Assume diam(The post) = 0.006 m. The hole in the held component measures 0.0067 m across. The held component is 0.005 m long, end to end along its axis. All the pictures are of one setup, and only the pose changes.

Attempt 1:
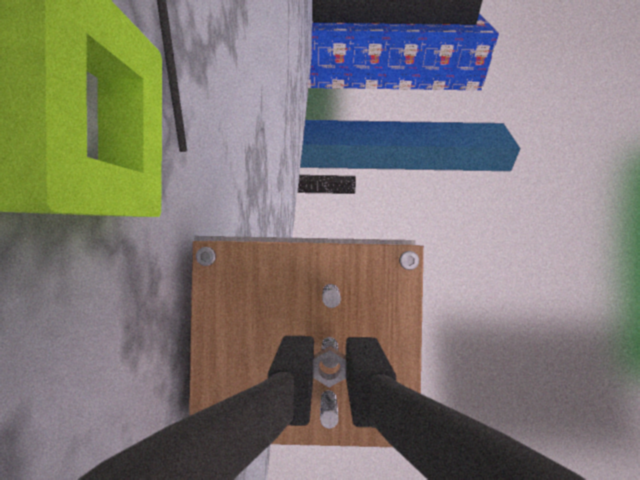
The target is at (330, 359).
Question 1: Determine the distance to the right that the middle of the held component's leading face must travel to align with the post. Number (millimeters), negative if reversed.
0

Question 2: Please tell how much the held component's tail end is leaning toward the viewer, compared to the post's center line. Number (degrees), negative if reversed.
0

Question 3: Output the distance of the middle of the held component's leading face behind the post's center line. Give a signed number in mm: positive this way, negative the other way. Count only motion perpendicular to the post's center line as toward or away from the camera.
0

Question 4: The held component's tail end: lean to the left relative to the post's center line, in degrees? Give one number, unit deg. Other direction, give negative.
2
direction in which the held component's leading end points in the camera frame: [0.05, 0.00, 1.00]

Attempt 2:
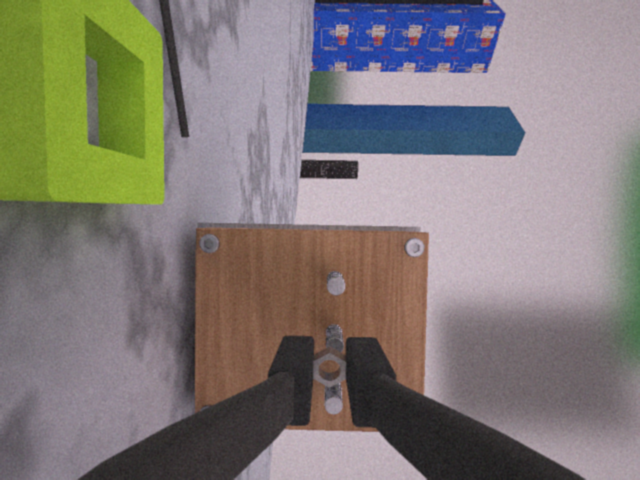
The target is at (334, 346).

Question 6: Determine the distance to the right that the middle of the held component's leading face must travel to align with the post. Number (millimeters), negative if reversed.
2

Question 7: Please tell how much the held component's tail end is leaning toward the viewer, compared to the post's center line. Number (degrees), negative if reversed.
-6

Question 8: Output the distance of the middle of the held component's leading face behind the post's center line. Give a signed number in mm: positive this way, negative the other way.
4

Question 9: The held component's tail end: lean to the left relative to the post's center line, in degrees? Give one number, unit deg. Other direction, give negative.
1
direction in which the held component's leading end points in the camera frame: [0.03, -0.15, 0.99]

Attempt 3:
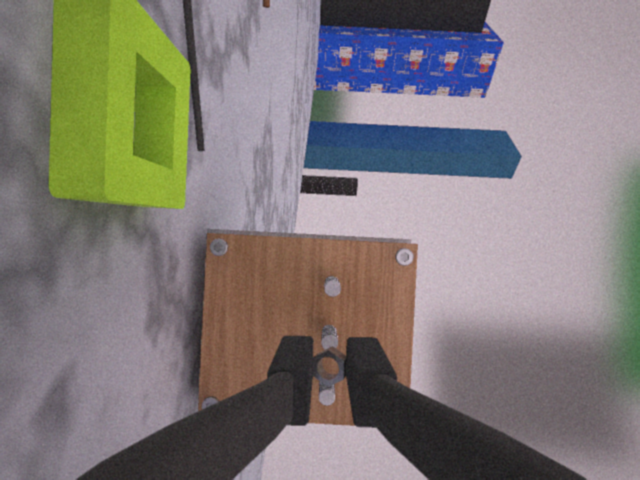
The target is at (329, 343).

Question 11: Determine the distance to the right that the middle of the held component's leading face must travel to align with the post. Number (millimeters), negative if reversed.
0

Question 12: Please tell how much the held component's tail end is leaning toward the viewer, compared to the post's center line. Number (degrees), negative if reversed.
1

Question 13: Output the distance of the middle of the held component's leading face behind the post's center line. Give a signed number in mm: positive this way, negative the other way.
2

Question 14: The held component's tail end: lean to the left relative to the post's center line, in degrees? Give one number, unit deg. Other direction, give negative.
17
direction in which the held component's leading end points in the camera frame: [0.30, 0.01, 0.95]

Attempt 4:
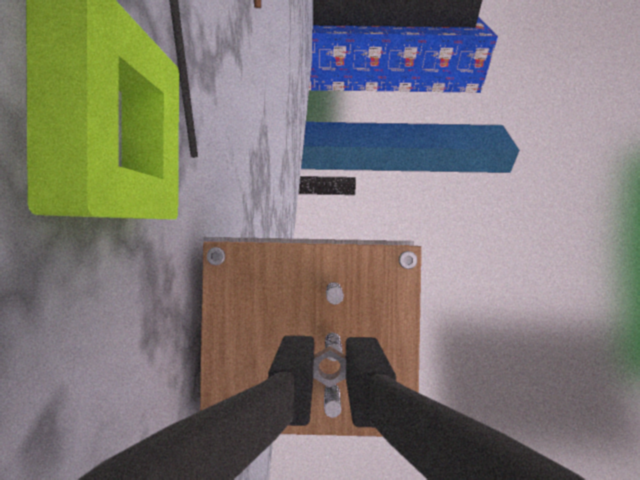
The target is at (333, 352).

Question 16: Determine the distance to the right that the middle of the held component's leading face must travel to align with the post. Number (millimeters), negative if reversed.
2

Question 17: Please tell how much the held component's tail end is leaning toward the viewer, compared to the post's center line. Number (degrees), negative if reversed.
0

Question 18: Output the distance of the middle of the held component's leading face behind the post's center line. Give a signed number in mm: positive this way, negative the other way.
0

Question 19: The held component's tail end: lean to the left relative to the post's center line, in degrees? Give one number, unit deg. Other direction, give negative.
0
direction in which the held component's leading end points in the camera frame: [0.01, 0.00, 1.00]

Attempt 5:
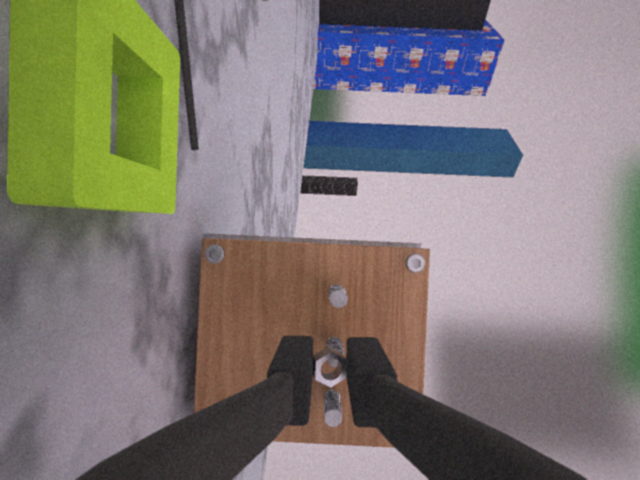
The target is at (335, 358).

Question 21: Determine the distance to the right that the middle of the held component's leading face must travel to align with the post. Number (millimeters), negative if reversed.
3

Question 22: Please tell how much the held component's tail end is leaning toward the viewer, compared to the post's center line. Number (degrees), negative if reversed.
-6

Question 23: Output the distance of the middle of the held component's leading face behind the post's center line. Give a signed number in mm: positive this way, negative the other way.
0

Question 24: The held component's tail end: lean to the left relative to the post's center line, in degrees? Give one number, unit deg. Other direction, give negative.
-13
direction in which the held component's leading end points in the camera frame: [-0.22, -0.08, 0.97]

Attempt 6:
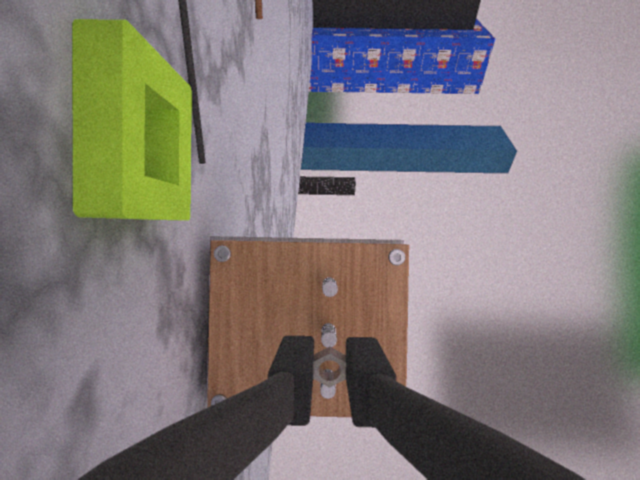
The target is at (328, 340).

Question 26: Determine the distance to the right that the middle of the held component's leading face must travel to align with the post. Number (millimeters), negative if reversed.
0

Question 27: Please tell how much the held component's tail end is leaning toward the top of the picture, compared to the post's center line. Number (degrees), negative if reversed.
-10

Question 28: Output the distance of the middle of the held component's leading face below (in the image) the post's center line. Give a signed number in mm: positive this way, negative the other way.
0

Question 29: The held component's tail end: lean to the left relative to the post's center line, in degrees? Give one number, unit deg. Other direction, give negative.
1
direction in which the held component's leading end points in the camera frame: [0.03, -0.18, 0.98]

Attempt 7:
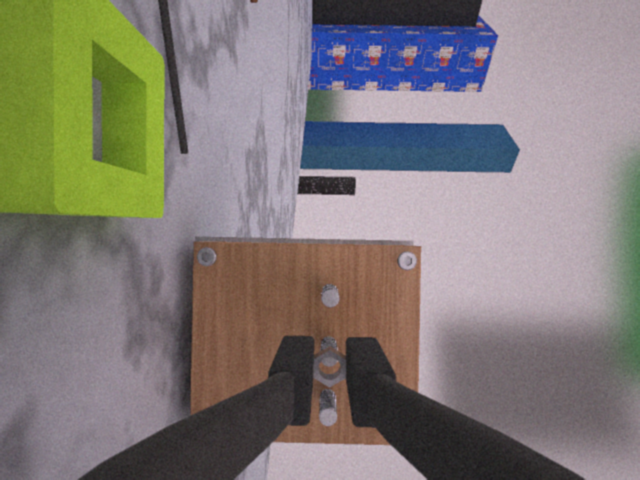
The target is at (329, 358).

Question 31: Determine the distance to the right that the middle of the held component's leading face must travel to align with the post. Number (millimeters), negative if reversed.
0

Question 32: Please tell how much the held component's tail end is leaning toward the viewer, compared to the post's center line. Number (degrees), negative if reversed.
0

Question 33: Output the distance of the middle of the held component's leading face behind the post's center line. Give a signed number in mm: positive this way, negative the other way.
0

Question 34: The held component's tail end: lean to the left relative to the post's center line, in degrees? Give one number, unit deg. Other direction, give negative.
0
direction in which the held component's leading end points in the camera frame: [0.01, 0.00, 1.00]

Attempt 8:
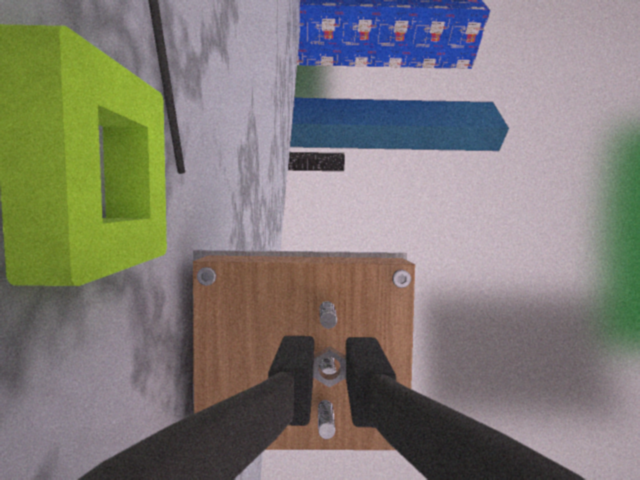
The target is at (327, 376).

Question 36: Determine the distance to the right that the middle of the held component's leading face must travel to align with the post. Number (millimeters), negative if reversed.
-1

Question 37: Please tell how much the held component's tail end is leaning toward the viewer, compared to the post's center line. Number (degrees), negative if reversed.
4

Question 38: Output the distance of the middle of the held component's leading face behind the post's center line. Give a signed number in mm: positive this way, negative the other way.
-9

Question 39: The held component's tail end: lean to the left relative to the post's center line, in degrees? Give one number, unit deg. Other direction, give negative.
1
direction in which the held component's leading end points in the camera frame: [0.01, 0.00, 1.00]
